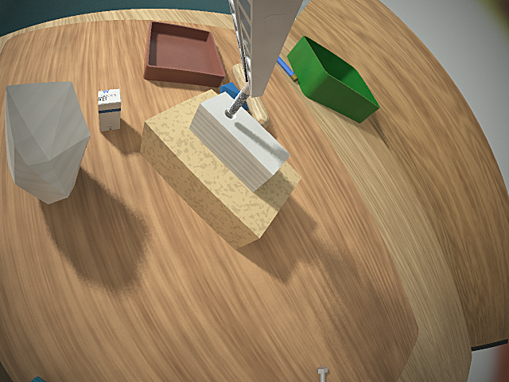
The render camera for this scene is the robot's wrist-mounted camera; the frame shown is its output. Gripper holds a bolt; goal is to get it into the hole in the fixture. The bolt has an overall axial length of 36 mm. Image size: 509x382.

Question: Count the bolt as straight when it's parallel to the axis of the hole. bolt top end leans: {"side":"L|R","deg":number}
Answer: {"side":"R","deg":3}
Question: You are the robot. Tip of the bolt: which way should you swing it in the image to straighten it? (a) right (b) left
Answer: a
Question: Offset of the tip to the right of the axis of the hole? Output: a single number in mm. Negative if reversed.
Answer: -0.4
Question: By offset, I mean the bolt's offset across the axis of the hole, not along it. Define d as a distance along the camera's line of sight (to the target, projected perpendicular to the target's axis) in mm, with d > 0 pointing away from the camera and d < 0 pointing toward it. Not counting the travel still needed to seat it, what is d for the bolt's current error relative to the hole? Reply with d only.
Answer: -4.6
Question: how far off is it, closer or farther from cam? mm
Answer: closer, 4.6 mm
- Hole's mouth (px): (230, 114)
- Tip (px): (231, 111)
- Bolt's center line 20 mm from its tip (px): (247, 90)
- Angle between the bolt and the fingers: 34°
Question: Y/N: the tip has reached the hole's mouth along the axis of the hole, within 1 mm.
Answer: No
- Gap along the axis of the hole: 6.2 mm
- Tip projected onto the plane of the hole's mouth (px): (227, 117)
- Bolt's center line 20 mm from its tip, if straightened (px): (246, 89)
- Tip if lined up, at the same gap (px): (234, 107)
